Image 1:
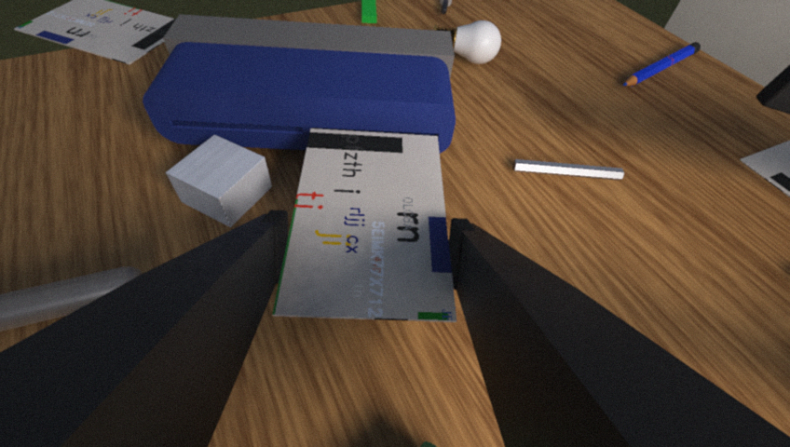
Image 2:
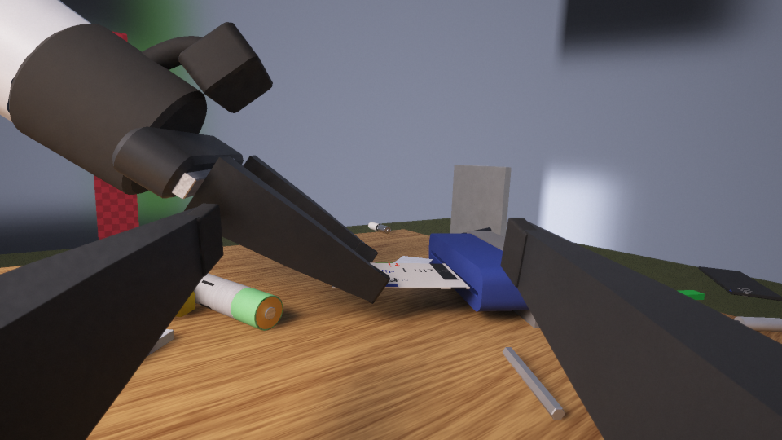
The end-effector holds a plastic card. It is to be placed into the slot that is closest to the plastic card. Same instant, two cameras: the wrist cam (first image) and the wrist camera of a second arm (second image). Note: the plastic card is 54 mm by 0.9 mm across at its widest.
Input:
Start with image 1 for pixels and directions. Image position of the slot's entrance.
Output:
x=374, y=134
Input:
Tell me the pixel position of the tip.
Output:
x=374, y=132
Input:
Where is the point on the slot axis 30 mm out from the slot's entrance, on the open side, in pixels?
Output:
x=372, y=183
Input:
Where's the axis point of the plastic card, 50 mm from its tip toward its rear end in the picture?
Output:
x=370, y=223
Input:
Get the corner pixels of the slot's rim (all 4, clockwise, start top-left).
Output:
x=311, y=128, x=437, y=134, x=436, y=139, x=311, y=133
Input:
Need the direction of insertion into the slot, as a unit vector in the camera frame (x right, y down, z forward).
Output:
[0.00, -0.79, 0.61]
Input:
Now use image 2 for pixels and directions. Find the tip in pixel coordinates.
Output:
x=456, y=275
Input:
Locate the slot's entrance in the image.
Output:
x=462, y=281
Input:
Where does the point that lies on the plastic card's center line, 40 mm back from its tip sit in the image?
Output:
x=400, y=274
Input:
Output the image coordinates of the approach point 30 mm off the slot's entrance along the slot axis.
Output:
x=421, y=282
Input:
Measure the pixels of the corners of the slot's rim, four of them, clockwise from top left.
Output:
x=450, y=268, x=477, y=293, x=477, y=297, x=450, y=271
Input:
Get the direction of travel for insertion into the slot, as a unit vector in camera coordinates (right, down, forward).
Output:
[0.99, 0.01, 0.16]
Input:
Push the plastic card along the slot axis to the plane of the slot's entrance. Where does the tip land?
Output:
x=463, y=275
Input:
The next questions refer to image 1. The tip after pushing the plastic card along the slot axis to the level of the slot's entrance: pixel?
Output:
x=375, y=125
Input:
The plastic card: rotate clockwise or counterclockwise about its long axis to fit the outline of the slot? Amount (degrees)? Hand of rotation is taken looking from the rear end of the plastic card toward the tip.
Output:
Counterclockwise, 1°
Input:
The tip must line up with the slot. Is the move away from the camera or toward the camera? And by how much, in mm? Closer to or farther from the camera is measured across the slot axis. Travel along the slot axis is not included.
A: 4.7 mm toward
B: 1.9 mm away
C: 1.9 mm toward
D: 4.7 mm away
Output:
D
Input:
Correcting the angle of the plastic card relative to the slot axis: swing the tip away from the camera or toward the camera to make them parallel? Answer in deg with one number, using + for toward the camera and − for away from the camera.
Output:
1
